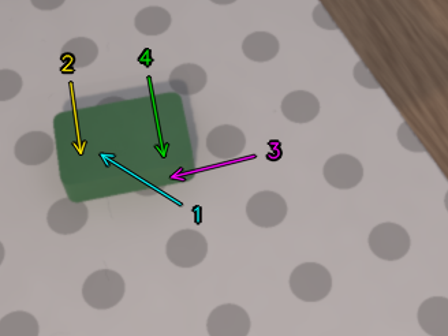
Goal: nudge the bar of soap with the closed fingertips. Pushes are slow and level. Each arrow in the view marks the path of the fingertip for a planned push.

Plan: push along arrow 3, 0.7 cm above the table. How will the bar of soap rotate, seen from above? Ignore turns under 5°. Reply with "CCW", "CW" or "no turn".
CW
